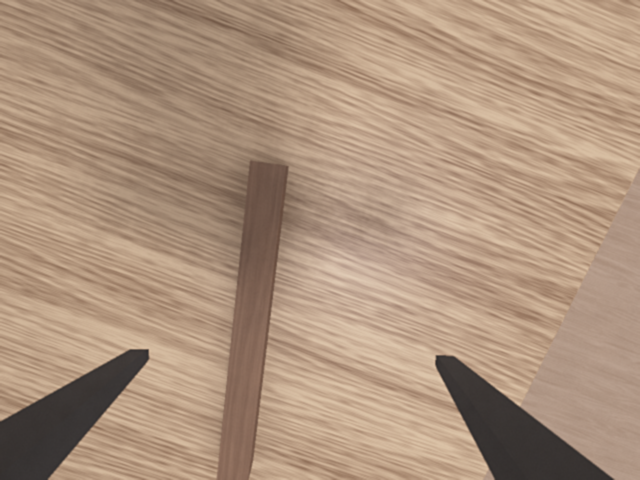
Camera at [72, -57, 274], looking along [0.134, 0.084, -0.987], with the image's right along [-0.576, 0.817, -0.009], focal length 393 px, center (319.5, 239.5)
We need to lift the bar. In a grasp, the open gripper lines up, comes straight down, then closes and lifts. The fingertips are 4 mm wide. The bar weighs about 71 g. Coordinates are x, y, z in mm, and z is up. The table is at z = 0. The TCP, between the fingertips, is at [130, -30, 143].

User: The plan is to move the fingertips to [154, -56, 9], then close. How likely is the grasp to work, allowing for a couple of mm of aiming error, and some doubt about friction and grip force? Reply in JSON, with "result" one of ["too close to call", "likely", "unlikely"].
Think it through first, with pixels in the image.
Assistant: Open fingertips: [183, 274] and [329, 277]
Their height above the table: 9 mm
Way in: clear.
The fingers overlap it by 14 mm from their tips.
Width at the pads: 22 mm
Once gripped, the pads press on it about 5° from head-on.
Weight: about 71 g
Center of mass: [251, 326], 37 mm horizontally from the middle of where it's gripped
The pads can hold that.
Answer: {"result": "likely"}

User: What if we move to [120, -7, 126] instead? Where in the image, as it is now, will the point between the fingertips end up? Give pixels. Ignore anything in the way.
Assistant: [356, 351]

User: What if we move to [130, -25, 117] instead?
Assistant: [305, 335]

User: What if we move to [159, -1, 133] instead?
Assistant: [313, 440]

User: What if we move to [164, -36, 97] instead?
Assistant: [248, 361]
